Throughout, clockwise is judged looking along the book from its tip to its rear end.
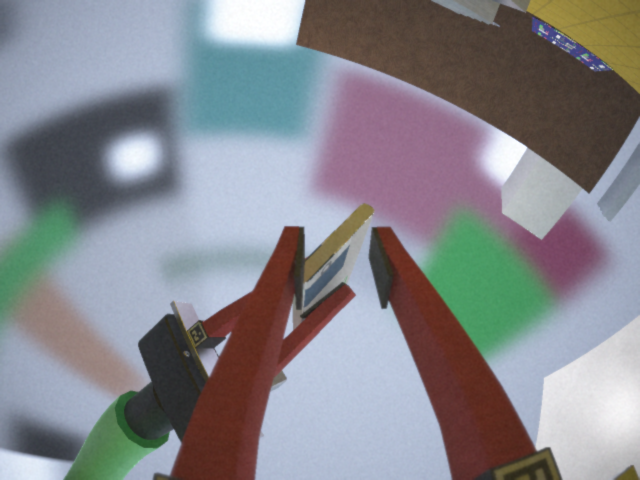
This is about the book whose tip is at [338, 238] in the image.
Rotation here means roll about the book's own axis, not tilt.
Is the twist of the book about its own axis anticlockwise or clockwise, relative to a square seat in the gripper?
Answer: Anticlockwise

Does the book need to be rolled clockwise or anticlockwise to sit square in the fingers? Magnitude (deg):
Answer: 17° clockwise
